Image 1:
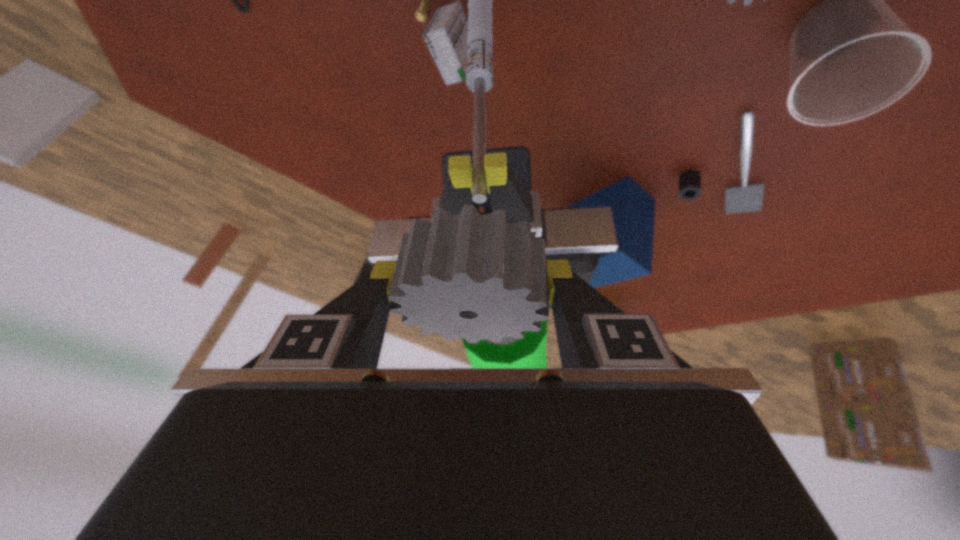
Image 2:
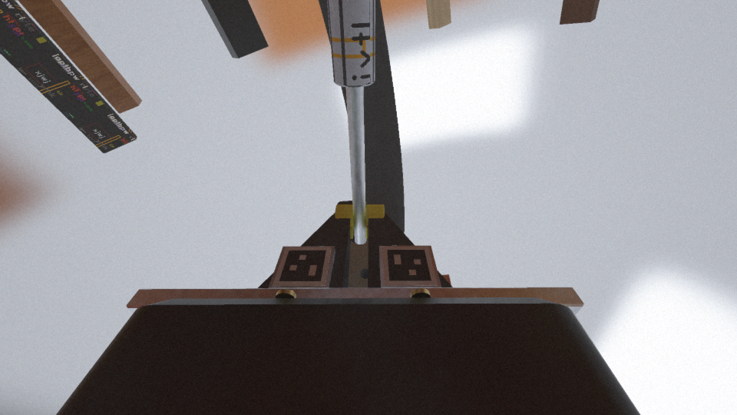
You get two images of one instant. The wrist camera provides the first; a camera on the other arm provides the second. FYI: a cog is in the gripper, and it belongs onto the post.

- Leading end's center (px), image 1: [474, 254]
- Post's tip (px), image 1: [479, 198]
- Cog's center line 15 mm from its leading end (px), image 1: [470, 292]
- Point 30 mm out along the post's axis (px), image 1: [479, 271]
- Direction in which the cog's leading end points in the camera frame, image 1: [0.07, -0.84, 0.53]
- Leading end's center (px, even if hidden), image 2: [365, 273]
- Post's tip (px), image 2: [360, 240]
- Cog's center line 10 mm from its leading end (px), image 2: [366, 283]
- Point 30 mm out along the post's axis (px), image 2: [362, 282]
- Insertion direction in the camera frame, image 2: [-0.01, -0.79, -0.61]
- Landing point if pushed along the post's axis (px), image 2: [364, 240]
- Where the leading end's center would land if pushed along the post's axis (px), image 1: [474, 199]
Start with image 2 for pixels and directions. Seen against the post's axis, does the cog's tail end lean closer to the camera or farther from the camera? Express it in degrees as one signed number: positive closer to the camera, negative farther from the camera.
-6.4
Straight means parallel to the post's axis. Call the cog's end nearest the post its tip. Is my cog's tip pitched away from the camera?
No.
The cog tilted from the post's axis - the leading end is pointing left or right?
Left
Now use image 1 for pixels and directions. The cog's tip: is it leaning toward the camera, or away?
away
